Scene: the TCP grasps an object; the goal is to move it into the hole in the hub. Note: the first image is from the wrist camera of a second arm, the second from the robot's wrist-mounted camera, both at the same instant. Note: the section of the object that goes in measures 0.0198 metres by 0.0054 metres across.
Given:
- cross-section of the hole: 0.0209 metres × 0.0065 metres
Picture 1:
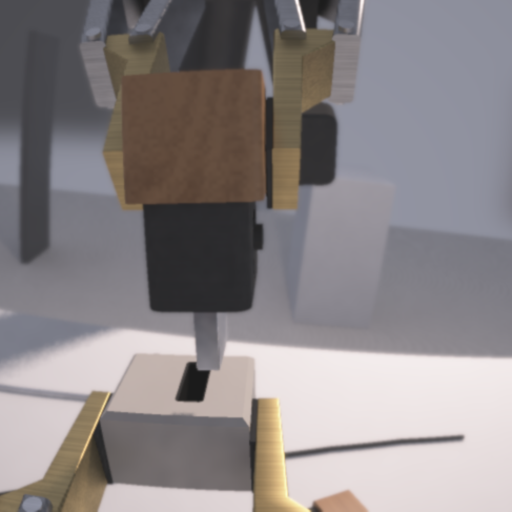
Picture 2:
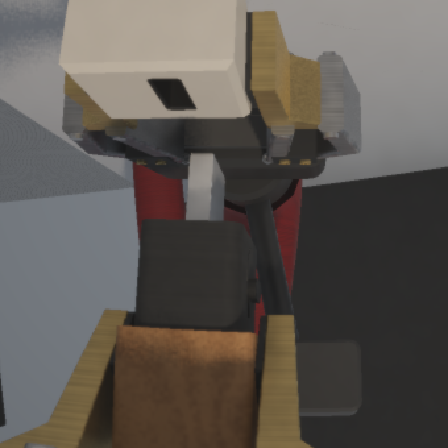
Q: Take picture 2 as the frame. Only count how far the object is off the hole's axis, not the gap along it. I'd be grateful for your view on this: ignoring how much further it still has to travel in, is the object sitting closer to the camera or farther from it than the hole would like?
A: farther
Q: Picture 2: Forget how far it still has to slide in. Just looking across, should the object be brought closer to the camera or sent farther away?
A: closer
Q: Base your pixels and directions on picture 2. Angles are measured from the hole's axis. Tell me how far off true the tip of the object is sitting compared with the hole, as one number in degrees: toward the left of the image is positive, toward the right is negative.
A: -1.8°
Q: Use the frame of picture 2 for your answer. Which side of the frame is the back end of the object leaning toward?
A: Left
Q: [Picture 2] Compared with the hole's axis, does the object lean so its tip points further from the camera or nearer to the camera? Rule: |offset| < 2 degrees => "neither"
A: Further
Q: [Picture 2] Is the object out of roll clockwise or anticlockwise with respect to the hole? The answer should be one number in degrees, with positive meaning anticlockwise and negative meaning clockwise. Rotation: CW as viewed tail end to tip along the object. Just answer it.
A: 0.0
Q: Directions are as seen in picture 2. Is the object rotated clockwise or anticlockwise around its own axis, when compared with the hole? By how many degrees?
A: 0.0 degrees
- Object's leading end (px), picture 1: [213, 354]
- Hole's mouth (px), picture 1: [194, 380]
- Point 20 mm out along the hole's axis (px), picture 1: [189, 316]
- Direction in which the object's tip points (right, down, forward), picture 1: [0.02, 0.99, 0.17]
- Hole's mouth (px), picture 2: [173, 95]
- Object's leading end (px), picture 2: [208, 166]
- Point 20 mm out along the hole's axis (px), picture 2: [168, 179]
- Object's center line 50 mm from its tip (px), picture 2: [198, 377]
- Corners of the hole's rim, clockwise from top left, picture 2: [149, 79], [177, 79], [194, 109], [169, 109]
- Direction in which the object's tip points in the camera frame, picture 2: [0.01, -0.92, 0.38]
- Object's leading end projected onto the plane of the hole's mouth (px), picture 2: [211, 109]
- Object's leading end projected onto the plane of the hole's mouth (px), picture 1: [216, 401]
